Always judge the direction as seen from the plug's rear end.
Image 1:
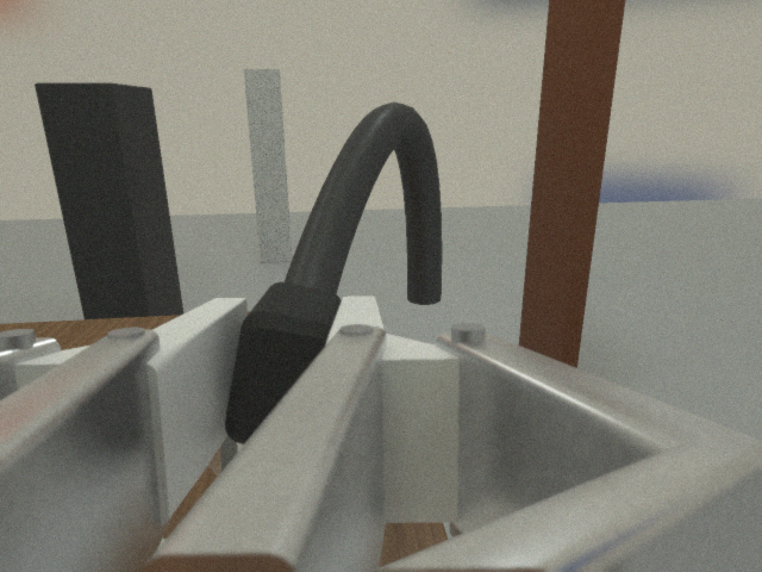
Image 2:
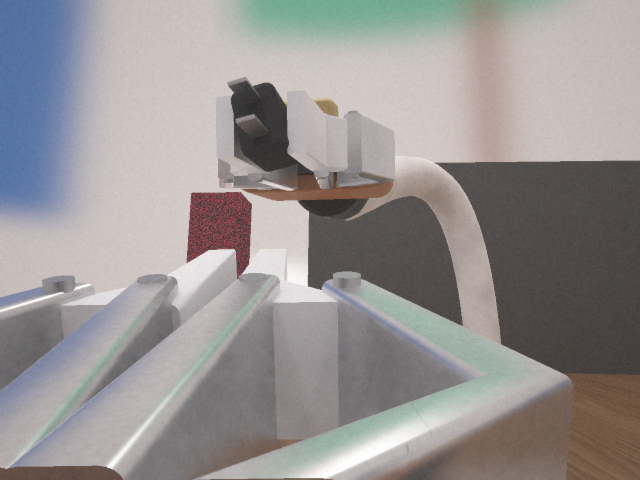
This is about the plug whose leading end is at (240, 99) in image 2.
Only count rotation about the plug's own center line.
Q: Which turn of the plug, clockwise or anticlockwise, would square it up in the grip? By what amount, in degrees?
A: Anticlockwise, 13°
